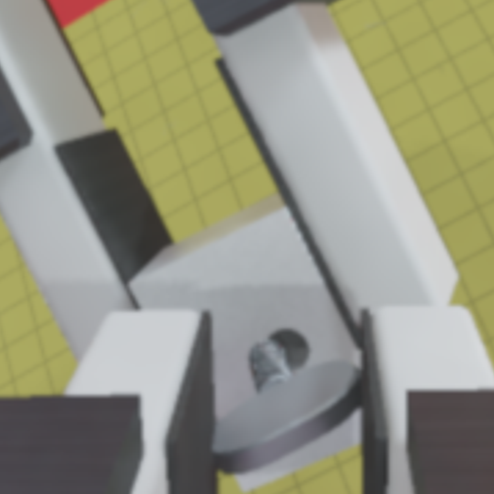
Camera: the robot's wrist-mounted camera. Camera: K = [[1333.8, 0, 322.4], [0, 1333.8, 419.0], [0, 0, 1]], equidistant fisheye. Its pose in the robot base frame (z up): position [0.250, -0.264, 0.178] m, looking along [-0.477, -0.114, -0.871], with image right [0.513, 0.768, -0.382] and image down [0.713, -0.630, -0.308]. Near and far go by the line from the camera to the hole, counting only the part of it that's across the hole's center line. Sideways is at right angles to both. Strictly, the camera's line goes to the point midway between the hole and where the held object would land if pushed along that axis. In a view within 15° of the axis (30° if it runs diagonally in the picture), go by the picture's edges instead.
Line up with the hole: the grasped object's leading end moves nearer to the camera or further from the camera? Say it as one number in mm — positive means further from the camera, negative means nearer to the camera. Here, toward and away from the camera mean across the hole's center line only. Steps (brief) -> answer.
Tip at (265, 357), hole at (287, 350)
Gap along the axis ≈ 1.7 mm
Pushed straight in, it lands at (268, 352)
Its miss has a component of 10.2 px further from the camera
Scale that way ≈ 8.94 px/mm
Offset = 10.2 / 8.94 = 1.1 mm
Answer: -1.1

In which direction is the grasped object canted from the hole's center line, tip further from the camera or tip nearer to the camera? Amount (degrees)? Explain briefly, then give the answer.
Tip at (265, 357)
20 mm back along its center line: (289, 427)
If it were straight, that would be at (227, 427)
The difference has a component of 25.6 px nearer to the camera
At about 10.19 px/mm, that's 25.6 / 10.19 = 2.5 mm
Its tail end leans asin(2.5 / 20) = 7° that way, so its tip points further from the camera
Answer: further, 7°

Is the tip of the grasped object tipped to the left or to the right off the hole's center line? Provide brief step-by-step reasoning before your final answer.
Tip at (265, 357)
20 mm back along its center line: (289, 427)
If it were straight, that would be at (227, 427)
The difference has a component of 54.4 px to the right
At about 11.15 px/mm, that's 54.4 / 11.15 = 4.9 mm
Its tail end leans asin(4.9 / 20) = 14° that way, so its tip points to the left
Answer: left

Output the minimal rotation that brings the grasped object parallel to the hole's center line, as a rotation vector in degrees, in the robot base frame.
[8, -10, -10]

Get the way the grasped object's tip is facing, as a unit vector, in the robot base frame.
[-0.77, 0.01, -0.64]
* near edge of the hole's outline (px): (297, 331)
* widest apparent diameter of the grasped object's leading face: 38 px
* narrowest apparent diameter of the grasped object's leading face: 36 px
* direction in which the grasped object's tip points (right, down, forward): [-0.14, -0.36, 0.92]
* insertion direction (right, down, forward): [0.13, -0.36, 0.92]
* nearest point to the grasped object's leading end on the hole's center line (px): (284, 355)
